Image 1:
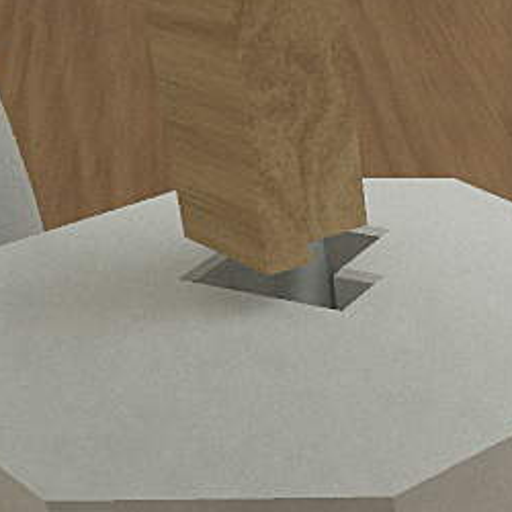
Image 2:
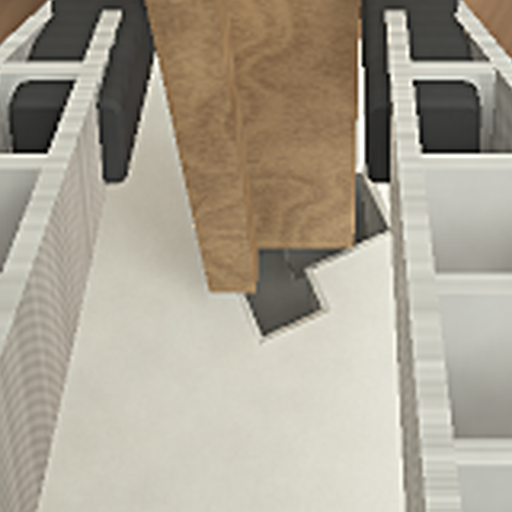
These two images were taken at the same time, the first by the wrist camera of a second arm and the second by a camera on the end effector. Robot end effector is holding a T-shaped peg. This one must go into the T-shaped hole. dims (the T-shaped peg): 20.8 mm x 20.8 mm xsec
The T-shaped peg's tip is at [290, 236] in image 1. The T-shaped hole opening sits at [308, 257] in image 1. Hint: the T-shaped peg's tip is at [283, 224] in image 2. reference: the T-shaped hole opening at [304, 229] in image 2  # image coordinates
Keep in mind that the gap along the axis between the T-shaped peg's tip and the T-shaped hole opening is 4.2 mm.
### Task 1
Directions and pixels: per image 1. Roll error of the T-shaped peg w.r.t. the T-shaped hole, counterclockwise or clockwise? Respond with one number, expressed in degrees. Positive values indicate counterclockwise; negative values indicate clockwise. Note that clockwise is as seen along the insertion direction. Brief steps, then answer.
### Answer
Across its tip, its midline runs from [225, 255] to [352, 219]
Matched to the T-shaped hole, that would run from [248, 262] to [329, 213]
So it's rolled about 24° clockwise
=> -24
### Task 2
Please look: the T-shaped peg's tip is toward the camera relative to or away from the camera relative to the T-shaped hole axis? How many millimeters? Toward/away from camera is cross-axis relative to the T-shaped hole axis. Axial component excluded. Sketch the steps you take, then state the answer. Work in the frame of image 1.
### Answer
Image 1: tip at [290, 236], T-shaped hole at [308, 257]
Image 2: tip at [283, 224], T-shaped hole at [304, 229]
Let g be the gap along the axis, d the offset away from image 1's camera, and s the offset to the right in image 1
s ≈ -2.0 mm
In image 1 it looks 3.0 mm out along the axis: 0.91 g + 0.42 d = 3.0
In image 2 it looks -2.8 mm across the axis (right is positive): 0.68 d + 0.73 s = -2.8
Solving: g = 4.2 mm, d = -2.0 mm
=> toward, 2.0 mm
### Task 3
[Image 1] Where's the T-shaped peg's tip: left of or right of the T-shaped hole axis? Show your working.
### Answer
Tip at [290, 236], T-shaped hole at [308, 257]
Gap along the axis ≈ 4.2 mm
Pushed straight in, it lands at [294, 264]
Its miss has a component of 14.7 px left
Scale that way ≈ 7.22 px/mm
Offset = 14.7 / 7.22 = 2.0 mm
=> left
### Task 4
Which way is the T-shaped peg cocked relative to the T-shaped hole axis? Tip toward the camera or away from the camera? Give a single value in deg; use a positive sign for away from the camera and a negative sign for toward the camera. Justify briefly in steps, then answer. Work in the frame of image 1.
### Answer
If it were straight, the T-shaped peg would be seen about 66° from end-on
It's seen about 71° from end-on
Its tail end leans 71 - 66 = 5° away from the camera, so its tip points toward the camera
=> -5
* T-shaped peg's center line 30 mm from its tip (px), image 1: [259, 14]
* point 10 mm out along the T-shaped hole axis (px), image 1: [299, 190]
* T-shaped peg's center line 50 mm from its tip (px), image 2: [269, 58]
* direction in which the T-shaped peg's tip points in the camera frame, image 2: [0.00, 0.57, 0.82]
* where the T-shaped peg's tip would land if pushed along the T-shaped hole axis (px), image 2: [285, 234]
